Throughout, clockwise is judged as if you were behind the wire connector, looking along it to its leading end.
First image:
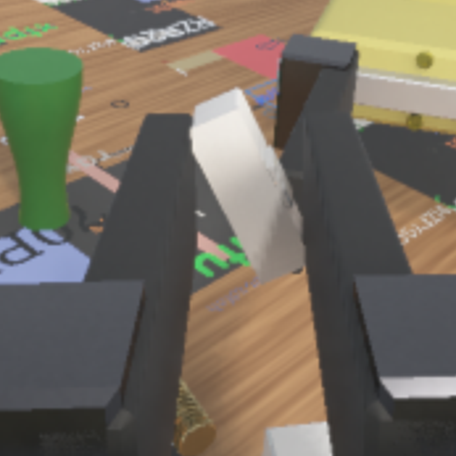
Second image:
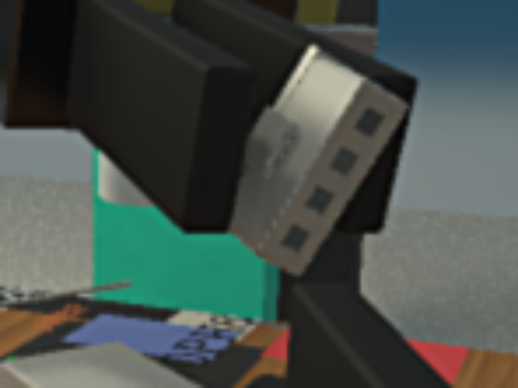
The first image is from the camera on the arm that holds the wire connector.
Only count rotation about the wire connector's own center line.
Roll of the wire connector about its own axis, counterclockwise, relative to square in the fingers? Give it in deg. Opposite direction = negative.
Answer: 24
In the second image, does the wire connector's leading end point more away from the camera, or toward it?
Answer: toward
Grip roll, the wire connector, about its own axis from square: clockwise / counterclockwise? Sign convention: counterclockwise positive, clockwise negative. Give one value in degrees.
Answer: 24
